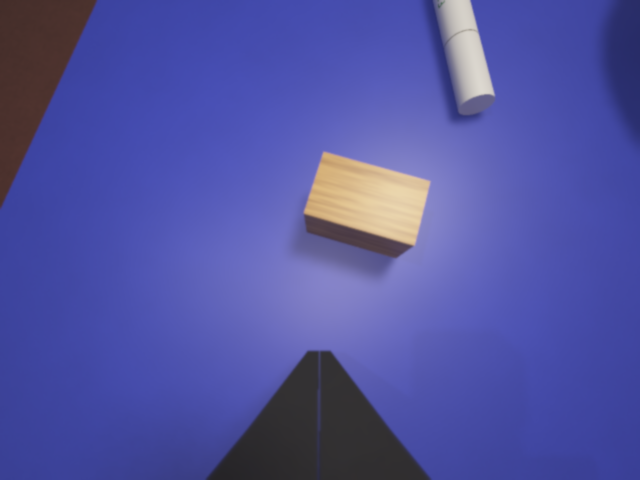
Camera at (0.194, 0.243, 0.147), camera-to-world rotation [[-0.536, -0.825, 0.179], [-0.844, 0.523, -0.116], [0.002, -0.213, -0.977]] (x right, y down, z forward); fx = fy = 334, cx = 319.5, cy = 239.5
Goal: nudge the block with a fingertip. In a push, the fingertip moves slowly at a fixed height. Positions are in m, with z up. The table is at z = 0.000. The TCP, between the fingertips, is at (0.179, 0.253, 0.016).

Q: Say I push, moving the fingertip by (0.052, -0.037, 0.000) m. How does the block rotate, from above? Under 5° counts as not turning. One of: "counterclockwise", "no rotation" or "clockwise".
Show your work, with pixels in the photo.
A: The push goes from (319, 362) to (327, 200).
In the photo, it goes mostly up.
The center of mass is at (362, 209).
The push's line passes left of the center of mass.
Pushing up, left of the center of mass, turns it clockwise.
Answer: clockwise
